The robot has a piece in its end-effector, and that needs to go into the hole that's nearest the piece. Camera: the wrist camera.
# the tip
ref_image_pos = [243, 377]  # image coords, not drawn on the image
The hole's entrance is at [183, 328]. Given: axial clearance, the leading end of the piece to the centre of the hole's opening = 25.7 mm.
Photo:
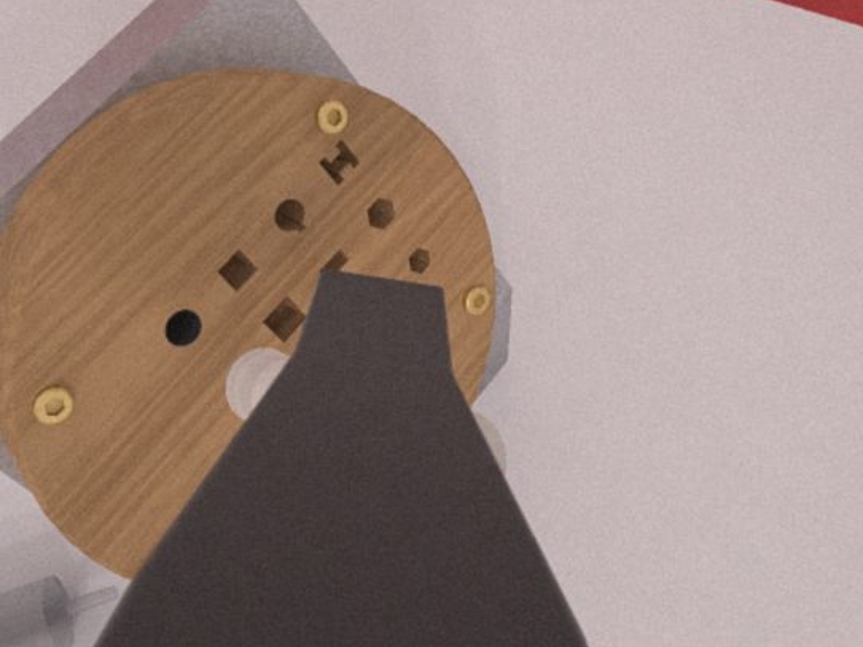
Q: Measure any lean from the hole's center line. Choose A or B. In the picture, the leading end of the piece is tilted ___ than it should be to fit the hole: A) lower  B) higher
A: A
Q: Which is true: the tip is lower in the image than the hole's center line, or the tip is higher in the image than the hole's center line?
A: Lower
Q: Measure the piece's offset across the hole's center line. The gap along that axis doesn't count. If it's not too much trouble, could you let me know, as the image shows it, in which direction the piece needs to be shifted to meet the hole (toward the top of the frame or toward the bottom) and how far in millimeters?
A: Toward the top of the frame, 1.4 mm
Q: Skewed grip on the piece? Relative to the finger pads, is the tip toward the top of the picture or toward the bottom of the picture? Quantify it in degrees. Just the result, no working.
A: Down, 19°
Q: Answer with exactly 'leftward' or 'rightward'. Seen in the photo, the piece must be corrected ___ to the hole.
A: leftward
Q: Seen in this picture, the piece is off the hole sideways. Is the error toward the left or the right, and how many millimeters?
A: Toward the right, 0.9 mm
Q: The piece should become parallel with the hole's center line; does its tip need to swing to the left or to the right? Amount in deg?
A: Left, 4°
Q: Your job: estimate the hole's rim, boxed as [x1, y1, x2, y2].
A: [165, 310, 200, 345]
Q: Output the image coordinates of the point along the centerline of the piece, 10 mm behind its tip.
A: [263, 386]
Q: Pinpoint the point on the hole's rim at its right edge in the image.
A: [200, 324]
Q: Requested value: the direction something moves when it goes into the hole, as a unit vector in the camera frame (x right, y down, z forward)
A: [-0.56, -0.19, 0.80]
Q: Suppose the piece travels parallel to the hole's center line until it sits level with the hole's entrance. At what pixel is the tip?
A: [188, 334]
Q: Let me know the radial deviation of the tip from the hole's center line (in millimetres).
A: 1.7 mm
